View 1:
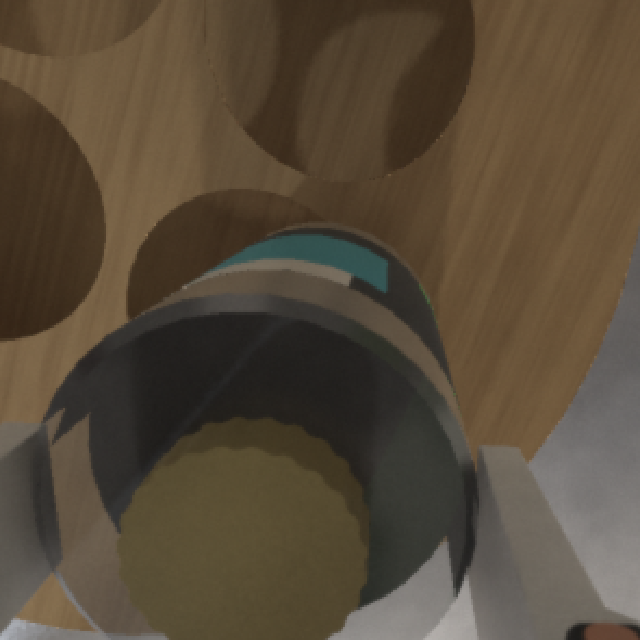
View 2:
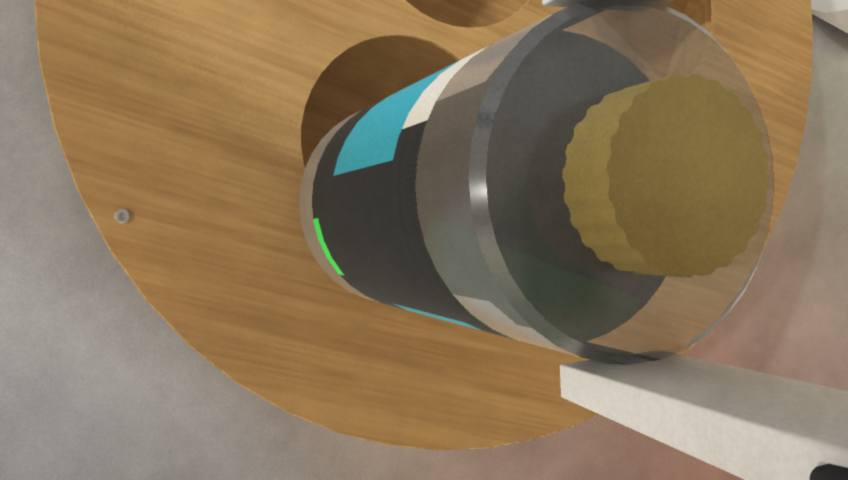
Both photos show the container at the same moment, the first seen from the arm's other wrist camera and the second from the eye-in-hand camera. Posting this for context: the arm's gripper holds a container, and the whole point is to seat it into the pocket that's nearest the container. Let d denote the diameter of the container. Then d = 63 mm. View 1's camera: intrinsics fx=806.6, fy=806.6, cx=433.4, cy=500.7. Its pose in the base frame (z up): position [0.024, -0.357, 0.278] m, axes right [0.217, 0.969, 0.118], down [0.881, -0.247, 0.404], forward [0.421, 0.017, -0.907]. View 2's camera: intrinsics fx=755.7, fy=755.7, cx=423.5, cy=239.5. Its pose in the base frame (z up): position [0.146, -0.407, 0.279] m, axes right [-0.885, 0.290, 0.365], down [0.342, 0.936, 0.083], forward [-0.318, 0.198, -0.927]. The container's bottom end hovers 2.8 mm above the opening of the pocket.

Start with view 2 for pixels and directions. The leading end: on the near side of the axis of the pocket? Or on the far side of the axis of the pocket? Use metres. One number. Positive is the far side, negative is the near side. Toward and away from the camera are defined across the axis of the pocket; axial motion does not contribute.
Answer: -0.004
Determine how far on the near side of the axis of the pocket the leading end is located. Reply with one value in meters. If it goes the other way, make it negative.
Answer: 0.004
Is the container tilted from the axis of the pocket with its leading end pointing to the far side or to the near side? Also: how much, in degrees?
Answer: 0 degrees
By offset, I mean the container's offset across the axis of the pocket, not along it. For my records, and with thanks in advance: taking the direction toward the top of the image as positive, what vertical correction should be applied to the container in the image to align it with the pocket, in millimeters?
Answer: +21 mm
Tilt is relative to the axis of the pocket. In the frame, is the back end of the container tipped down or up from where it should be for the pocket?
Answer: up
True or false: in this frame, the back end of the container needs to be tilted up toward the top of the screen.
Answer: False
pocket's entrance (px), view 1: (251, 317)
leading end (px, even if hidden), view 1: (325, 339)
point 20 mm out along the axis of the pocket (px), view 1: (244, 332)
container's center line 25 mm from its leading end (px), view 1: (318, 359)
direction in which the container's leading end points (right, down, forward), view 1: [-0.05, -0.39, 0.92]
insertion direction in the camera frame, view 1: [-0.12, -0.40, 0.91]
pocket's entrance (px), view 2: (403, 140)
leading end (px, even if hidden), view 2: (394, 204)
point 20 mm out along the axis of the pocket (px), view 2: (425, 137)
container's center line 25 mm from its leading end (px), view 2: (422, 202)
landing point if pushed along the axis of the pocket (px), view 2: (391, 204)
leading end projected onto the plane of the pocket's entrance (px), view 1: (325, 336)
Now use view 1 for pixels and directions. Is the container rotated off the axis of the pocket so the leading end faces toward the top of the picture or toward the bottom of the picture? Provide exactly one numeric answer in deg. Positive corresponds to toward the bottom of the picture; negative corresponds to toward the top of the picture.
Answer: 1
